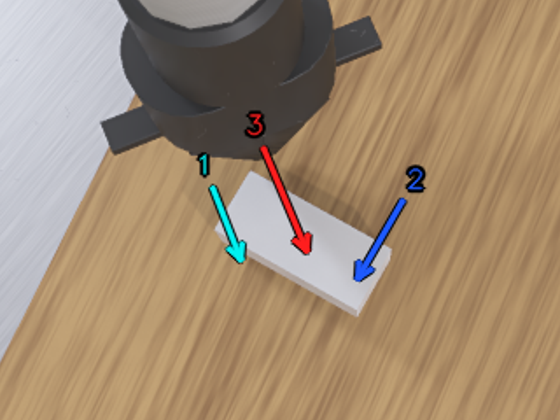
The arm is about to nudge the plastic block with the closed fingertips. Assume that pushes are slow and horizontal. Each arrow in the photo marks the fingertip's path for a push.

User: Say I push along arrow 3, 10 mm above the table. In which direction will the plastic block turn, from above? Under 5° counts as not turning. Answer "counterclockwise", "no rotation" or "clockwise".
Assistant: counterclockwise
